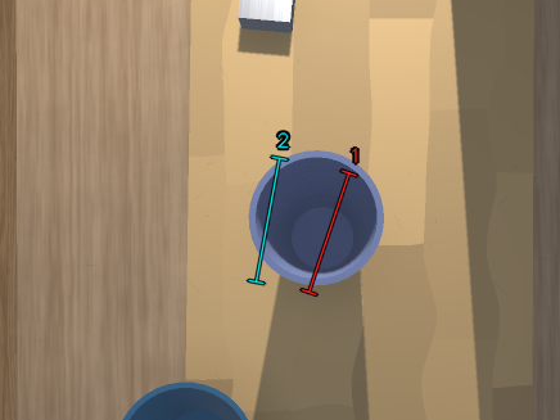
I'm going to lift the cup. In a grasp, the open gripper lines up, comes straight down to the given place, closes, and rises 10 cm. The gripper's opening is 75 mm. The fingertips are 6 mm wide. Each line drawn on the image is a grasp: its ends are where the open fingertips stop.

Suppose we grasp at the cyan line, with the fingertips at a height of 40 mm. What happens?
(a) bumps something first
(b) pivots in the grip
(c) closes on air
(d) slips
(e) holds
d
